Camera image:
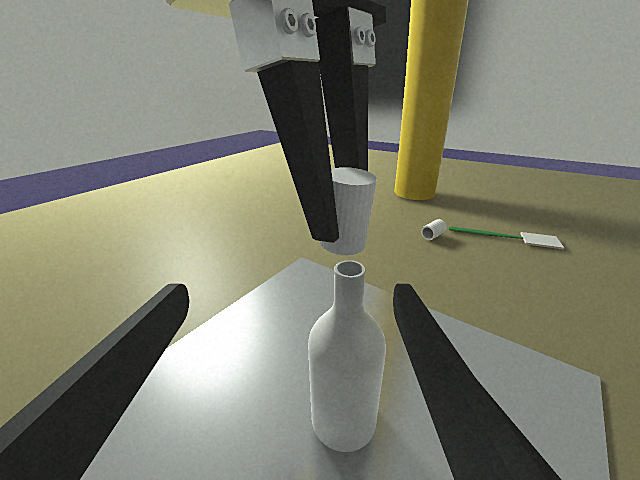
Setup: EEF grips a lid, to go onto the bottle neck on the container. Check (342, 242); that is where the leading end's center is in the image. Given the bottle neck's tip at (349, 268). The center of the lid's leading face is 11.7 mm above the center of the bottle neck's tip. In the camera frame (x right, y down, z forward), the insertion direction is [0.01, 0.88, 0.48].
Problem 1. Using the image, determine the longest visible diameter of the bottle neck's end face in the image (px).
31 px

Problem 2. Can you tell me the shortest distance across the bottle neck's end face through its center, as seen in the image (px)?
17 px

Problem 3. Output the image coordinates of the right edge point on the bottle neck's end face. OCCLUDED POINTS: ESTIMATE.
(365, 269)

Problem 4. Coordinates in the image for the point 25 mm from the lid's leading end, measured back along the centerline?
(349, 187)

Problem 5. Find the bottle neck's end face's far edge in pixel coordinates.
(349, 260)

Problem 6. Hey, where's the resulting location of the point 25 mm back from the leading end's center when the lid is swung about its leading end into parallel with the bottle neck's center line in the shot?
(343, 185)

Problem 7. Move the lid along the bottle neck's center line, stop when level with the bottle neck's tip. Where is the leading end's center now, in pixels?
(341, 265)

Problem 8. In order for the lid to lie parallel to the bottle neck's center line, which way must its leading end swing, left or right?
right

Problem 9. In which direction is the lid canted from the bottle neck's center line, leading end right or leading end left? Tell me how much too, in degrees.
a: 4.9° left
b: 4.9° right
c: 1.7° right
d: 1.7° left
a

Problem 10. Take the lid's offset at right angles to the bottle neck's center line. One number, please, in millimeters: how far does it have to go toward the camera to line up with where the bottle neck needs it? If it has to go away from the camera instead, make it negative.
+2.1 mm

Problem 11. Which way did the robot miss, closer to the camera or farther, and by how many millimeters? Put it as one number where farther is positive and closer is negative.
+2.1 mm

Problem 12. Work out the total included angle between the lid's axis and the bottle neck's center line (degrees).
5.4°
